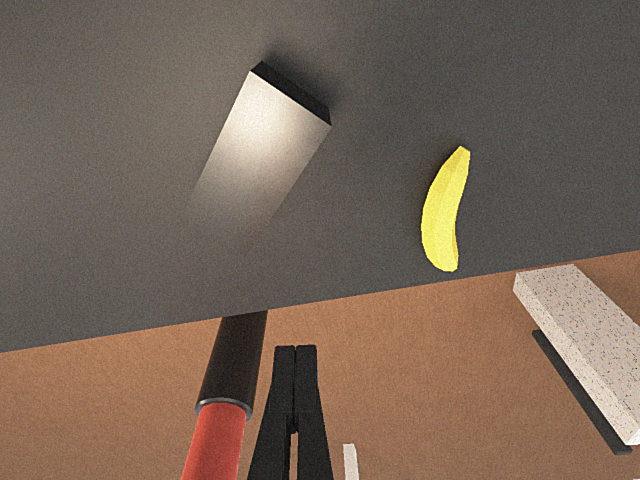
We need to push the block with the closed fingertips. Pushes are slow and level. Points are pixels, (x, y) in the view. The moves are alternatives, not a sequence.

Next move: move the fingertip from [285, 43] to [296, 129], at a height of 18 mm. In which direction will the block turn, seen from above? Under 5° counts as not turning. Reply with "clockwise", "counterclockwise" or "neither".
clockwise

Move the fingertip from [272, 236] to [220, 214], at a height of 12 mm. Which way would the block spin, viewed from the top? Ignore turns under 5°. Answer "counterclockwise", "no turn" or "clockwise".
clockwise

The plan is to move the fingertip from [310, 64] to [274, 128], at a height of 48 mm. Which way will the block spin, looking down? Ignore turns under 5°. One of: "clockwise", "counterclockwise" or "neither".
neither

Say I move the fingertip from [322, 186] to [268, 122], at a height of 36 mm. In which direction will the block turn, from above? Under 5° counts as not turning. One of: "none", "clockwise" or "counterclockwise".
counterclockwise

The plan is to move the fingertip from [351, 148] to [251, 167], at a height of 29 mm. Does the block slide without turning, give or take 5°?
No.

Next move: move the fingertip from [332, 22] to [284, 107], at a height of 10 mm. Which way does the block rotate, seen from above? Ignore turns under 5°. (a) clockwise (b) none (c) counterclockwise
b

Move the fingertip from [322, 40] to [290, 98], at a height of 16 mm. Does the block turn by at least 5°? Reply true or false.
false

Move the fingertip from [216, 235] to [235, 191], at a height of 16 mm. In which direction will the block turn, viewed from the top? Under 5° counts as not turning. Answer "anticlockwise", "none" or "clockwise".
none
